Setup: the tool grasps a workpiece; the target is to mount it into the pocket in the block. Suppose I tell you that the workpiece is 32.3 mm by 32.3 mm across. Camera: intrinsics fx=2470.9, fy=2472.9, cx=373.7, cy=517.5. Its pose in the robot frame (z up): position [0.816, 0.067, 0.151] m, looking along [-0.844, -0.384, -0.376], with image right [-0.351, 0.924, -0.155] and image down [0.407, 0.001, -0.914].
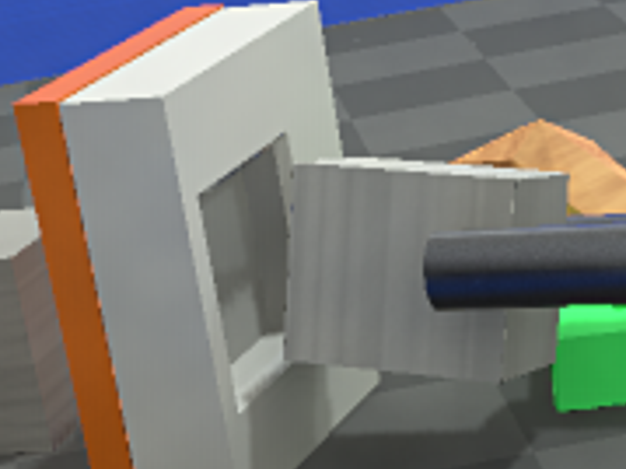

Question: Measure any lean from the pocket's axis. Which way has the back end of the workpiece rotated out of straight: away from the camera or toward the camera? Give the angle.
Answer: Away from the camera, 3°
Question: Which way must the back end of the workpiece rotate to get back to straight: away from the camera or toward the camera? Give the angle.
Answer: Toward the camera, 3°
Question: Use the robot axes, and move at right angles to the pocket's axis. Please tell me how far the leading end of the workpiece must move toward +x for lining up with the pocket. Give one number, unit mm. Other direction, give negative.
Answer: 6.3
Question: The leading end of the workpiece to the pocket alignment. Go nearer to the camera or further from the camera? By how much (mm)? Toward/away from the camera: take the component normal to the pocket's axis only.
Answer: 6.0 mm nearer
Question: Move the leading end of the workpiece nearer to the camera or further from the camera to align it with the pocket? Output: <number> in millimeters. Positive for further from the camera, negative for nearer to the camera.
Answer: -6.0
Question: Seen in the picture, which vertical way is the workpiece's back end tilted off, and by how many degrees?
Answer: Down, 7°
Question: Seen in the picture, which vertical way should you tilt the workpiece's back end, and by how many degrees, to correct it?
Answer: Up, 7°
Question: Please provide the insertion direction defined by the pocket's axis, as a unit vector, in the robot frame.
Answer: [0.00, -1.00, 0.00]
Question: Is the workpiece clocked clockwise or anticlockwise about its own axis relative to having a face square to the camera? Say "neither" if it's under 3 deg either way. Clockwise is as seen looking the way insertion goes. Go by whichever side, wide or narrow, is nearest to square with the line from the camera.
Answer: anticlockwise
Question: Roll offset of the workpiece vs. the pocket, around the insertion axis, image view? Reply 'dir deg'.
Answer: cw 15
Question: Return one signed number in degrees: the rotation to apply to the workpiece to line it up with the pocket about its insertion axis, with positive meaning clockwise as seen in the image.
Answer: -15
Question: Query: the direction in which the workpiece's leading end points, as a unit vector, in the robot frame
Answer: [0.01, -0.99, 0.13]
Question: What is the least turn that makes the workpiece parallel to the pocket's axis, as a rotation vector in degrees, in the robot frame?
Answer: [8, 0, -1]
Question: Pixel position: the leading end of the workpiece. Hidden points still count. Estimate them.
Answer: (323, 255)
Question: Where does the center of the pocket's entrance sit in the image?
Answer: (263, 269)
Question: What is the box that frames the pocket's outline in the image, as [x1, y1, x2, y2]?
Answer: [204, 145, 316, 397]
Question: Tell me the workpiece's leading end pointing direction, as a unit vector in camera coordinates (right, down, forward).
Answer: [-0.94, -0.12, 0.32]
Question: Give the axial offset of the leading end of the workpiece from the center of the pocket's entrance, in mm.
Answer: 8.5
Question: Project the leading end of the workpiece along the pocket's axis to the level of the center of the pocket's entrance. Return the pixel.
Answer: (277, 257)
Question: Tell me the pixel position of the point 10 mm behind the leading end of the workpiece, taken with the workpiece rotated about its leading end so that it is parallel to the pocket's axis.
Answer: (378, 253)
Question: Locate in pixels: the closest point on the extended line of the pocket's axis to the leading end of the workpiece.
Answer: (309, 267)
